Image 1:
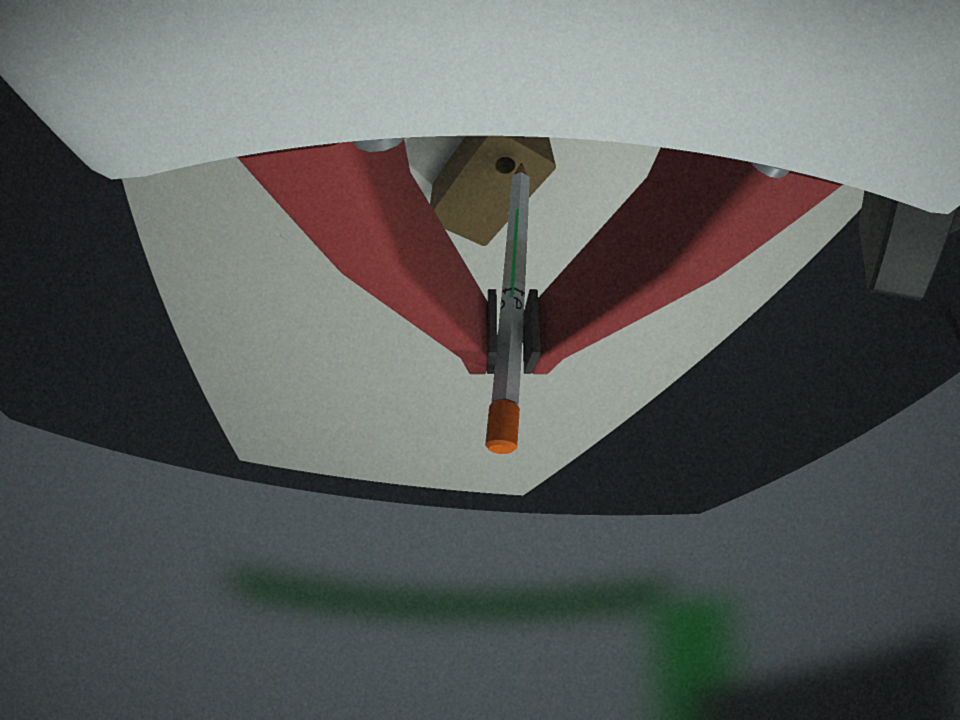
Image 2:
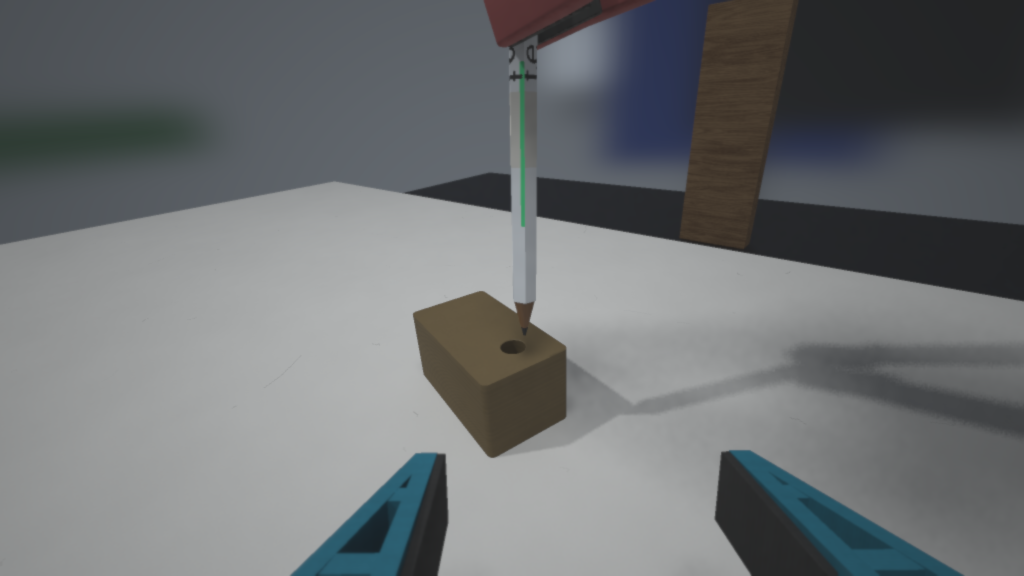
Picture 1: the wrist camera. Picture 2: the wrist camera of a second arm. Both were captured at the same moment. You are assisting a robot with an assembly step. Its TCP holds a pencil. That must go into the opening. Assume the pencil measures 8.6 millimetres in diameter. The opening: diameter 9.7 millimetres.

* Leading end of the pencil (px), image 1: x=521, y=163
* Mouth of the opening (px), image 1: x=505, y=165
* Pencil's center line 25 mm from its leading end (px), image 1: x=519, y=195
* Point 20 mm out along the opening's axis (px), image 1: x=507, y=189
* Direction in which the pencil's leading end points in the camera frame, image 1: [0.10, -0.84, 0.53]
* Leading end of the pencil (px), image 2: x=524, y=335
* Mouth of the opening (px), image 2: x=513, y=346
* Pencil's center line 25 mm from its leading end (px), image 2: x=524, y=266
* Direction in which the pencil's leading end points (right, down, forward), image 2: [0.02, 0.94, 0.34]
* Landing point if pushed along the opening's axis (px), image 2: x=525, y=360
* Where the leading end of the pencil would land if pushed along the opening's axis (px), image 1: x=519, y=151
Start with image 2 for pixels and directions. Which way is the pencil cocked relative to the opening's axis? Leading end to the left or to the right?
Left
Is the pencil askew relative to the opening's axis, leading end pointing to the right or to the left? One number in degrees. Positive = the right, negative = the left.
-2.3
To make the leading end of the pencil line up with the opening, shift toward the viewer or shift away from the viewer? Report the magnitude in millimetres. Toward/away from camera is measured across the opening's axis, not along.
9 mm away
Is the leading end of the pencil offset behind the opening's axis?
No
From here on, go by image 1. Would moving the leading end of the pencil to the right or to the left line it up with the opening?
Left
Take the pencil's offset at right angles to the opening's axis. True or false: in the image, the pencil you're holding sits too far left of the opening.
False
